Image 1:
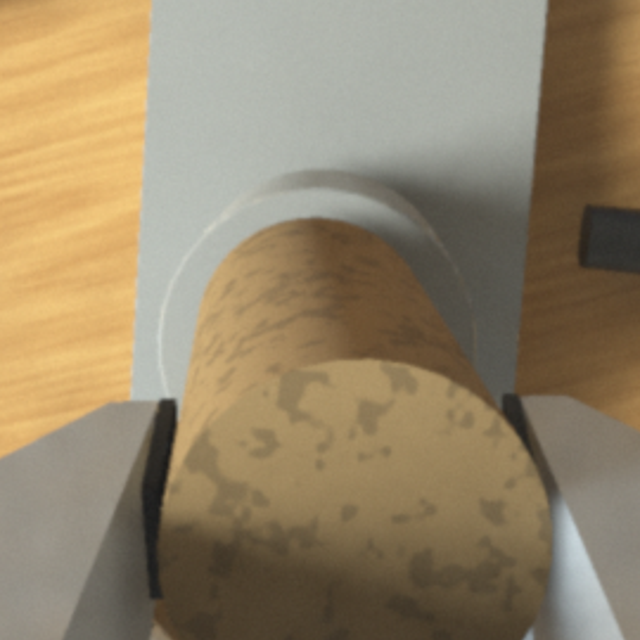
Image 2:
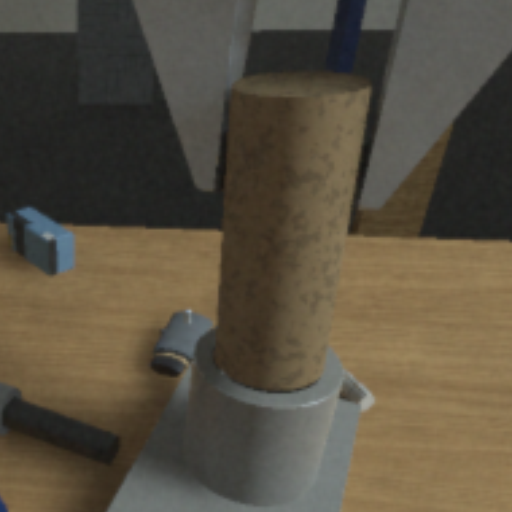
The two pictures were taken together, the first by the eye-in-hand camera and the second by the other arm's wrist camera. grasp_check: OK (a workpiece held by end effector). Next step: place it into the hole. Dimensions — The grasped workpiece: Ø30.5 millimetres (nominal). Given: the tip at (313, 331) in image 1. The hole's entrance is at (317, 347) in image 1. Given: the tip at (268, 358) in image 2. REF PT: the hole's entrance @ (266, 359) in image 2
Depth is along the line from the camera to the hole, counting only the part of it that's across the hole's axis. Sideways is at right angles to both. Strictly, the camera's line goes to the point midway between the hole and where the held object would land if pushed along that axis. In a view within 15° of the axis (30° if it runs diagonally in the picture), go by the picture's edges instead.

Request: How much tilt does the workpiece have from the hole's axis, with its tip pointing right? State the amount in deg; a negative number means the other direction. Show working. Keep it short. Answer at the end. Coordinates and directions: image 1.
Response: Tip at (313, 331)
50 mm back along its center line: (336, 447)
If it were straight, that would be at (304, 425)
The difference has a component of 31.7 px right
At about 10.42 px/mm, that's 31.7 / 10.42 = 3.0 mm
Its tail end leans asin(3.0 / 50) = 3° that way, so its tip points left
Answer: -3
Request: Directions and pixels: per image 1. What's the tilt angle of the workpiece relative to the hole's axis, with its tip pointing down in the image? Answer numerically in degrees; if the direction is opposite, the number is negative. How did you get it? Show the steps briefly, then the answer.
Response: Tip at (313, 331)
50 mm back along its center line: (336, 447)
If it were straight, that would be at (304, 425)
The difference has a component of 22.2 px down in the image
At about 10.19 px/mm, that's 22.2 / 10.19 = 2.2 mm
Its tail end leans asin(2.2 / 50) = 3° that way, so its tip points up in the image
Answer: -3
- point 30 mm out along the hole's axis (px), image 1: (314, 398)
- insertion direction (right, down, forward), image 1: [-0.01, -0.11, 0.99]
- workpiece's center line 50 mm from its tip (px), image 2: (286, 193)
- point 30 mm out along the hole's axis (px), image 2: (283, 270)
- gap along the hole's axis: 2.0 mm
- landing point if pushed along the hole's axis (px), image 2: (267, 364)
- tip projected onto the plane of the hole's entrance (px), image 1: (313, 328)
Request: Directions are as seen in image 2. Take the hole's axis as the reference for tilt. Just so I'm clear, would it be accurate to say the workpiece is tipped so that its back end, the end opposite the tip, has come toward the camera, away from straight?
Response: No
